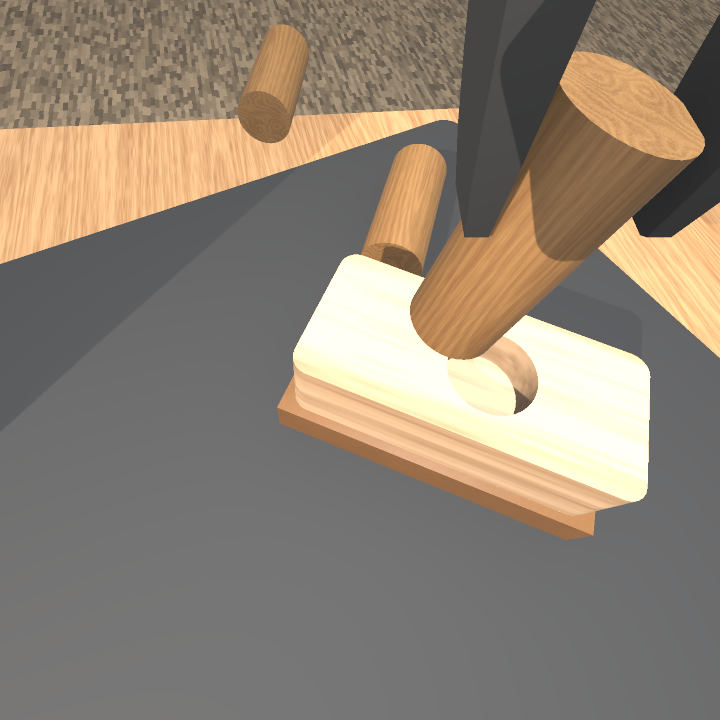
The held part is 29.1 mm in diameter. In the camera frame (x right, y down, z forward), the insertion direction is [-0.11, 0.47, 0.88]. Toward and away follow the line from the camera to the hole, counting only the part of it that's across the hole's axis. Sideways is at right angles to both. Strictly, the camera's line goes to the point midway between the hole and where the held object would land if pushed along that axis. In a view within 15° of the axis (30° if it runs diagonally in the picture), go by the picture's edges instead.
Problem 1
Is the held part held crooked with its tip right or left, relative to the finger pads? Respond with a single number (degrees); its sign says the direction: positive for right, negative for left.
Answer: -14
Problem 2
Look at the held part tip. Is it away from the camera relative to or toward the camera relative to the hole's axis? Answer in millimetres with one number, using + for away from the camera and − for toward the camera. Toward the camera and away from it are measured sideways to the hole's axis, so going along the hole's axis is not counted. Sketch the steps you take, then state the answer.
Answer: Tip at [452, 319], hole at [492, 371]
Gap along the axis ≈ 4.4 mm
Pushed straight in, it lands at [448, 326]
Its miss has a component of 13.9 px away from the camera
Scale that way ≈ 2.55 px/mm
Offset = 13.9 / 2.55 = 5.5 mm
Answer: 5.5
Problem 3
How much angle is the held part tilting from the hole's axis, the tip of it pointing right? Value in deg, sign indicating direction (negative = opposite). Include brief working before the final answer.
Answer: Tip at [452, 319]
50 mm back along its center line: [553, 196]
If it were straight, that would be at [523, 191]
The difference has a component of 26.7 px right
At about 4.69 px/mm, that's 26.7 / 4.69 = 5.7 mm
Its top leans asin(5.7 / 50) = 7° that way, so its tip points left
Answer: -7
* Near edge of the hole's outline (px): [470, 405]
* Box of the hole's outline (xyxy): [447, 332, 538, 416]
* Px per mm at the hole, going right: 3.3
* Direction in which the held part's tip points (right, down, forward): [-0.24, 0.45, 0.86]
